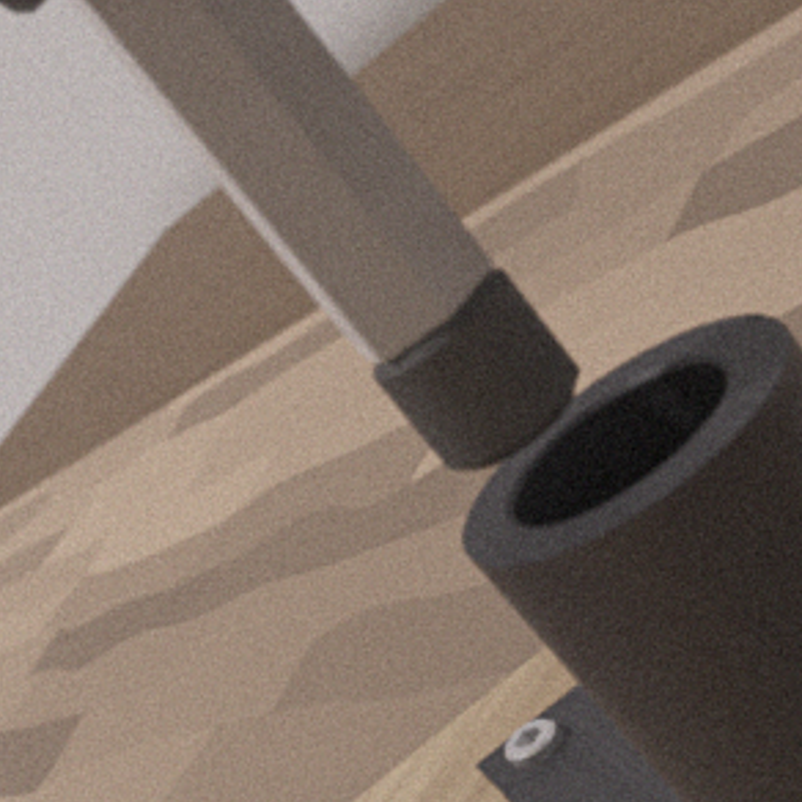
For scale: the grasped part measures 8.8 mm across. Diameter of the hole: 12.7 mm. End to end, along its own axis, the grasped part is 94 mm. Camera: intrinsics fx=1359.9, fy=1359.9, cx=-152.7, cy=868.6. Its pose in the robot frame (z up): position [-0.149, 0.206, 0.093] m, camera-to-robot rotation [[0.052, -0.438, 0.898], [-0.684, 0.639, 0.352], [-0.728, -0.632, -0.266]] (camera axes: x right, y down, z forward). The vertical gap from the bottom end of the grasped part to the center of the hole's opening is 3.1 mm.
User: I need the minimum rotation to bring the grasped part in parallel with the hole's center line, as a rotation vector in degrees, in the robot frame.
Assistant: [-1, -2, 0]
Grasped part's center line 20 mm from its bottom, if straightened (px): (311, 178)
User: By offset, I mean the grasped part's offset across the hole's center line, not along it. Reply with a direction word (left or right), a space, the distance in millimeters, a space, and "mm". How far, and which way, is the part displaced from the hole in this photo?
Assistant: left 3 mm
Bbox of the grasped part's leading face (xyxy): [468, 387, 573, 470]
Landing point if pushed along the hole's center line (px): (549, 465)
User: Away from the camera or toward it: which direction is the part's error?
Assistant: Away from the camera.
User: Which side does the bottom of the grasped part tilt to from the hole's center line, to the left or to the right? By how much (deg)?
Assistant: 0.8° left
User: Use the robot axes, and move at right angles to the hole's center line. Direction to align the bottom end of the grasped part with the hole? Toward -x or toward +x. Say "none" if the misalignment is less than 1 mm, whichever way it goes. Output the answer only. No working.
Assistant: -x
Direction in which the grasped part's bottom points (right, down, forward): [0.71, 0.66, 0.24]
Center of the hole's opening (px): (611, 442)
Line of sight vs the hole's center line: 66.4°
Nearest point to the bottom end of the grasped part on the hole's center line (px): (581, 405)
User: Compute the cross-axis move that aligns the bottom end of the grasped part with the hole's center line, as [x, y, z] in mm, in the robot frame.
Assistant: [-3.5, -2.6, 0.0]
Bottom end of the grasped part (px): (519, 429)
